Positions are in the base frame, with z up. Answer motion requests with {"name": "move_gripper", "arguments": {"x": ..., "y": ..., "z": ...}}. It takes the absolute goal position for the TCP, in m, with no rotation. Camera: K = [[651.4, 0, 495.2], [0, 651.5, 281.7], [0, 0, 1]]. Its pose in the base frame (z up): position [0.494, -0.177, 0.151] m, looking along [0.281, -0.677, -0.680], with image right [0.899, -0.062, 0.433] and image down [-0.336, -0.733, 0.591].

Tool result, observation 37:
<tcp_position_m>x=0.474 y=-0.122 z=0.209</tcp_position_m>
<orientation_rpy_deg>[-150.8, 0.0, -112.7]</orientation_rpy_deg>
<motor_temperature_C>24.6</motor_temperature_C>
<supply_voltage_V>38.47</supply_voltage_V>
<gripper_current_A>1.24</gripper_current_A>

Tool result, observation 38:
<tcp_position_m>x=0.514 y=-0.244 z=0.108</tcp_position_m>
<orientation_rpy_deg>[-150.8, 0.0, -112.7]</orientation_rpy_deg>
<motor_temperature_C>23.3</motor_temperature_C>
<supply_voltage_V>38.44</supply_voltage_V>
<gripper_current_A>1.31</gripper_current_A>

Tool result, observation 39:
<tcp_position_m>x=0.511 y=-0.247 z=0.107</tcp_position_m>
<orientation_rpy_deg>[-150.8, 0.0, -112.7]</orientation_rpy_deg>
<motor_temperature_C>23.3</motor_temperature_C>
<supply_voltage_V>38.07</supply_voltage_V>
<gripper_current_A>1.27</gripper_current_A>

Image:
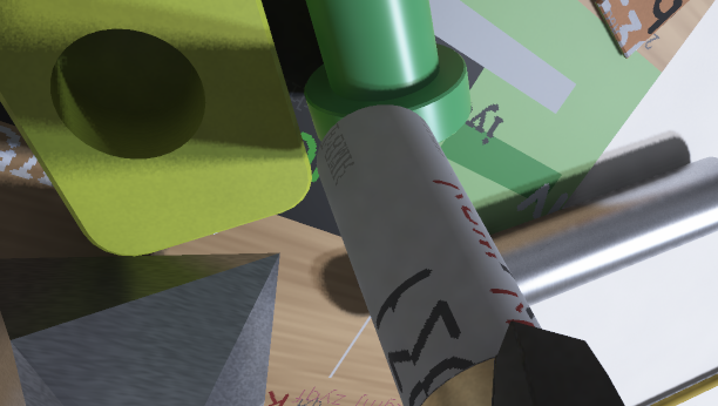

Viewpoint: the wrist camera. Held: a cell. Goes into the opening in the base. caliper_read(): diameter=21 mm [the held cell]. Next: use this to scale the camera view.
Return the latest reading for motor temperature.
23.3 C

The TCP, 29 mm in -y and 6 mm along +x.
{"name": "move_gripper", "arguments": {"x": 0.517, "y": -0.276, "z": 0.107}}

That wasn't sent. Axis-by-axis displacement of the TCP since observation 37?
x=0.037 y=-0.125 z=-0.102
